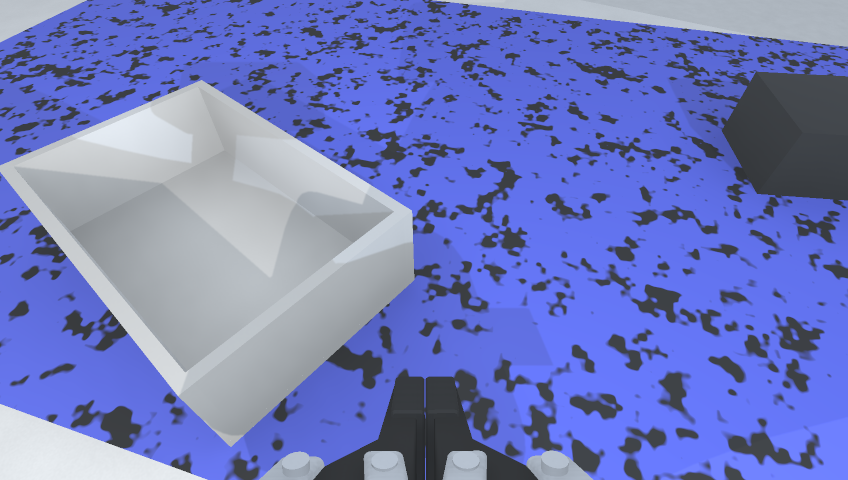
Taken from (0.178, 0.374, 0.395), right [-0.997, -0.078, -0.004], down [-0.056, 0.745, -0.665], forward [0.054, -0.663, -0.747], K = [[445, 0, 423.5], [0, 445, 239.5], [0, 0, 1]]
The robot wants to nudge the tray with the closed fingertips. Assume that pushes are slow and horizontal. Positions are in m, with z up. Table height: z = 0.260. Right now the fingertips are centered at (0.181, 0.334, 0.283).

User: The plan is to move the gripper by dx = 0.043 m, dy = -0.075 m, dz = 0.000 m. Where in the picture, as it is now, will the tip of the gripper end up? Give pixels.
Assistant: (322, 203)

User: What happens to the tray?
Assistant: It slides, and turns counterclockwise by about 15° (seen from above).

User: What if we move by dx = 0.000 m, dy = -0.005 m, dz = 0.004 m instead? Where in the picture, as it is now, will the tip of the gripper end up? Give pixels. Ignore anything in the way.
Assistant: (427, 395)

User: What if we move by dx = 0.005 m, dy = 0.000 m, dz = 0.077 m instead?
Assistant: (378, 185)
